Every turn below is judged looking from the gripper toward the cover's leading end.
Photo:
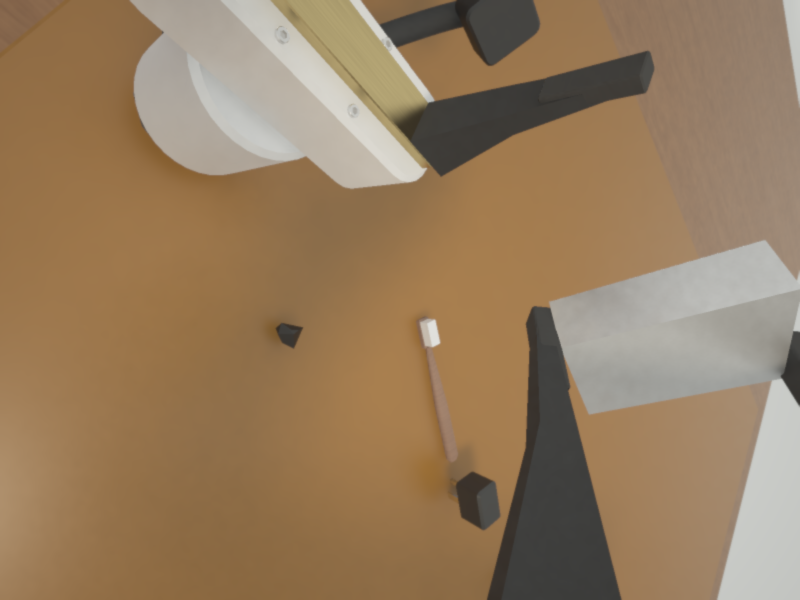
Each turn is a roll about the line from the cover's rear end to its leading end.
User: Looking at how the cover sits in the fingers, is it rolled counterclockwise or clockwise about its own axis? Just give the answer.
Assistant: Counterclockwise
